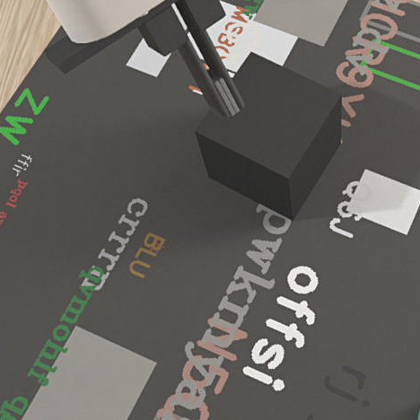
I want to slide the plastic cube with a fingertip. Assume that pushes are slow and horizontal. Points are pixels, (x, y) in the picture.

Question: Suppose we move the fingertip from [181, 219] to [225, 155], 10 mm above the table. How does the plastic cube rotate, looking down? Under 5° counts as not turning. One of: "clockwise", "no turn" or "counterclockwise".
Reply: clockwise
